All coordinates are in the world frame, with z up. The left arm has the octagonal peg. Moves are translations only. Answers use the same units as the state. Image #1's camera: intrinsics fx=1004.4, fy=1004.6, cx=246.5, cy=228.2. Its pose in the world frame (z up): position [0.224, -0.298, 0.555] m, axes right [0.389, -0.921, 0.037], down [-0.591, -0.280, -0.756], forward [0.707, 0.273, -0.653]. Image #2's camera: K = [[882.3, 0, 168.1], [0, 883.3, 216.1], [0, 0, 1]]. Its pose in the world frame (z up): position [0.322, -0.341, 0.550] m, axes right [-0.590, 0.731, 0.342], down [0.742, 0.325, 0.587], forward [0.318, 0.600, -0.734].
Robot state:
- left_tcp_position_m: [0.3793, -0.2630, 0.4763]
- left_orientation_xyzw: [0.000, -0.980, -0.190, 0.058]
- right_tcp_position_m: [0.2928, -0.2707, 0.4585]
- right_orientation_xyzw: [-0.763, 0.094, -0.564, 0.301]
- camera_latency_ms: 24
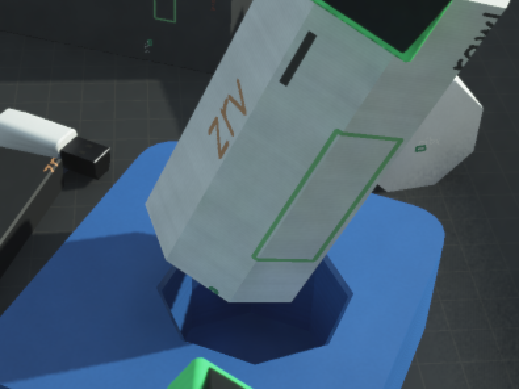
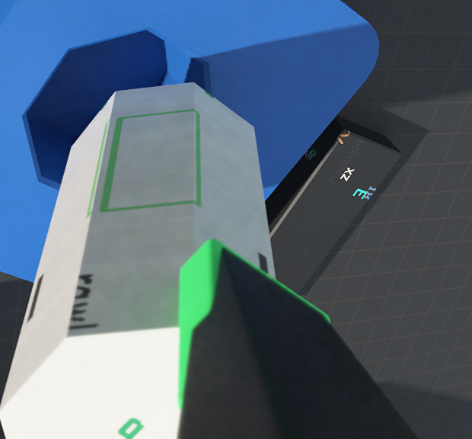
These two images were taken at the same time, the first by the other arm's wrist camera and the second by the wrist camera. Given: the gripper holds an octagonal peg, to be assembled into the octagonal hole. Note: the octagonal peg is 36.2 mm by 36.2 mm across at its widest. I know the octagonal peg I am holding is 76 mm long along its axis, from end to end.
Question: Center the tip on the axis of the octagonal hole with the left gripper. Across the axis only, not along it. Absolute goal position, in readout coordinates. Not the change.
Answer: [0.3791, -0.2691, 0.4763]
